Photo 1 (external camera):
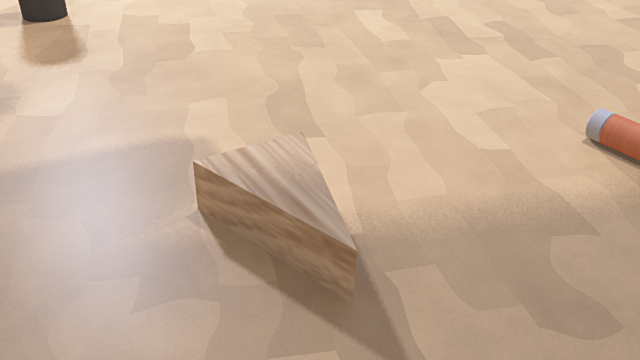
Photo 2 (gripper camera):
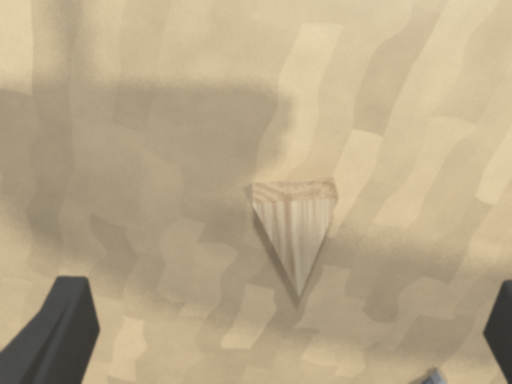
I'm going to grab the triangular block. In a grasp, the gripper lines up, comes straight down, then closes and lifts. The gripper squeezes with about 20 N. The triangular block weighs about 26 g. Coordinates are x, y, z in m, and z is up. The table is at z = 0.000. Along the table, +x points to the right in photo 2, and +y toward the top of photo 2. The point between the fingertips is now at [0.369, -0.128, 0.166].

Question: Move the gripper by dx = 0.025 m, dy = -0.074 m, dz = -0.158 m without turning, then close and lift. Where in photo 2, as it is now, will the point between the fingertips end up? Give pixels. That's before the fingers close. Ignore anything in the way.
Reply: [313, 200]

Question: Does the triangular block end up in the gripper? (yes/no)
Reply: yes

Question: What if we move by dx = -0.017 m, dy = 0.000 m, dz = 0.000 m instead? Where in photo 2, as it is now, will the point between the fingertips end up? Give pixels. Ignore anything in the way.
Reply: [224, 305]

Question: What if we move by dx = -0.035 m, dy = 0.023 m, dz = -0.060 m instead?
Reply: [177, 117]

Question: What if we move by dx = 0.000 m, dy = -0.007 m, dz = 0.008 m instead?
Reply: [294, 351]

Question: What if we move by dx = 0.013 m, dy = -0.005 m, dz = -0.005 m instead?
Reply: [340, 304]

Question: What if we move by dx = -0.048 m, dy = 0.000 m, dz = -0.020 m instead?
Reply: [116, 253]

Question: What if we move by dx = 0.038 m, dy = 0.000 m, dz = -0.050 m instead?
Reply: [396, 195]
